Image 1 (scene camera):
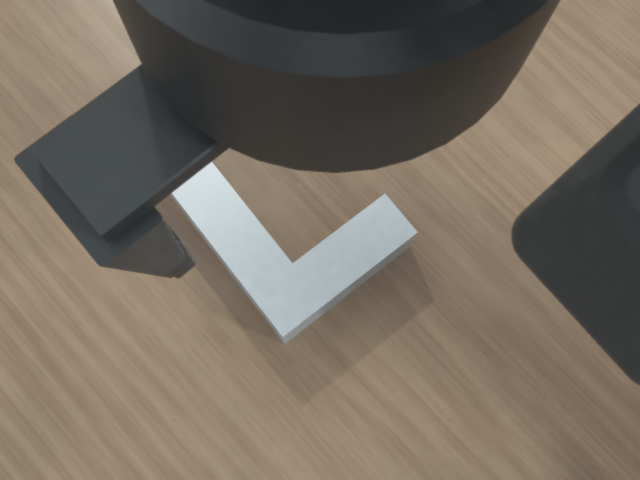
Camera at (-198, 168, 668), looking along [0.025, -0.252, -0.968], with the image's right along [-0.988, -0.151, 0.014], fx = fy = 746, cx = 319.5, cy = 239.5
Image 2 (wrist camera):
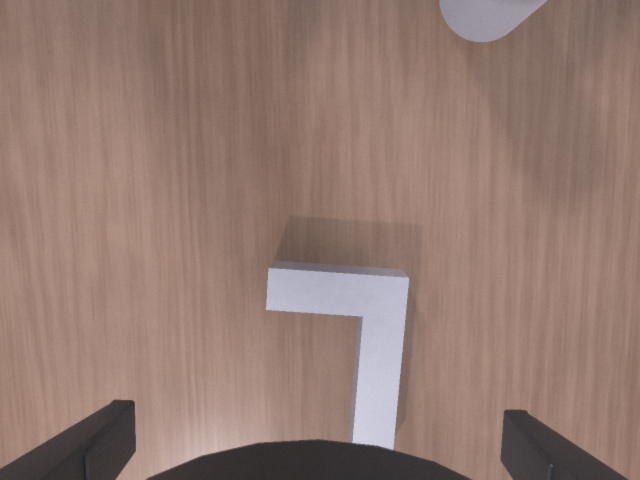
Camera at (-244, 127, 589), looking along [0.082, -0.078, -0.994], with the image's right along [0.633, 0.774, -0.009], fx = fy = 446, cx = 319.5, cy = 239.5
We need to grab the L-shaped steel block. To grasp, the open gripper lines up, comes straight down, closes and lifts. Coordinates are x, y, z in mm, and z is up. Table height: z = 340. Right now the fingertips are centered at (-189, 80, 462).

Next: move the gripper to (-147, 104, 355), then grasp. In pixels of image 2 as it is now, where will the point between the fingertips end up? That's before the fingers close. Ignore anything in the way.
(404, 356)

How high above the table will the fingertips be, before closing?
15 mm

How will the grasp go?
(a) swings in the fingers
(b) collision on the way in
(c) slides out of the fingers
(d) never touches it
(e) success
e

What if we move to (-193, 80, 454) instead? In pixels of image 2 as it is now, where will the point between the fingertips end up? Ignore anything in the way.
(311, 406)

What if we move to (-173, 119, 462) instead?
(454, 393)
